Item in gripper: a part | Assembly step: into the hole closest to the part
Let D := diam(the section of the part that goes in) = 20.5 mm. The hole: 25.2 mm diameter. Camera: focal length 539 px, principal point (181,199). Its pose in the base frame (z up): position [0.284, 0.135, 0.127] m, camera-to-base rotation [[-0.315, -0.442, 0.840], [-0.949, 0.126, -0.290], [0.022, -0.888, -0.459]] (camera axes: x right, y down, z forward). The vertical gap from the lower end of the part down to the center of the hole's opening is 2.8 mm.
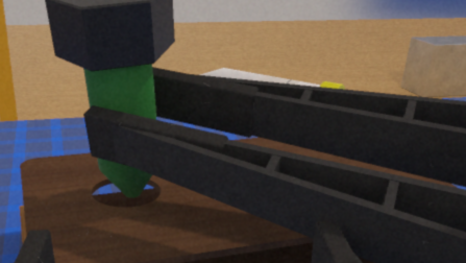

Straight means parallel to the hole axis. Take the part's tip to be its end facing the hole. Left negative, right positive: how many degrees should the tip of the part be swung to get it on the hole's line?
-5°

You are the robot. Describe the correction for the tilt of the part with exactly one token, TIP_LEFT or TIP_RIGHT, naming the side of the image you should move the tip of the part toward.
TIP_LEFT

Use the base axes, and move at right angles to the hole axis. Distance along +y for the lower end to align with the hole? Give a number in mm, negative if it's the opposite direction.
+1

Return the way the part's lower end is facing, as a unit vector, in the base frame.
[0.10, -0.10, -0.99]

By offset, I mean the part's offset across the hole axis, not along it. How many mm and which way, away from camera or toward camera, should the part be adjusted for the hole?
8 mm away from the camera.

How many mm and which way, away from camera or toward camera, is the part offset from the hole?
8 mm toward the camera.

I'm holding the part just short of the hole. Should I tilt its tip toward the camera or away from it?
Toward the camera.

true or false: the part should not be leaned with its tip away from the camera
true

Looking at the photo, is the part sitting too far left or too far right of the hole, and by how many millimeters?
Too far right, 2 mm

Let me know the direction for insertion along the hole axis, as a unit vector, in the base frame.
[0.00, 0.00, -1.00]

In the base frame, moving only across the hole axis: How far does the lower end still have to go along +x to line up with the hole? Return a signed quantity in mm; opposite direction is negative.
+8

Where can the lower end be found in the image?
(132,193)

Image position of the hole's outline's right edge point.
(160,190)

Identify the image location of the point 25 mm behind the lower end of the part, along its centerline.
(125,128)

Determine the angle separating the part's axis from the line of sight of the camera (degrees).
57

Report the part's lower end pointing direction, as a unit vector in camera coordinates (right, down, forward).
[0.05, 0.82, 0.57]

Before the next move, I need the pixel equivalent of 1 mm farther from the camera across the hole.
1.2

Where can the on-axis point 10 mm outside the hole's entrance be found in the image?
(125,165)

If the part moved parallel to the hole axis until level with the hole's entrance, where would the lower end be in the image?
(133,200)

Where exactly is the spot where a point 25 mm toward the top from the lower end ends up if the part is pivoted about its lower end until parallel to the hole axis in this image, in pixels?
(131,124)

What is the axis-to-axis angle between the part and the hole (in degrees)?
8
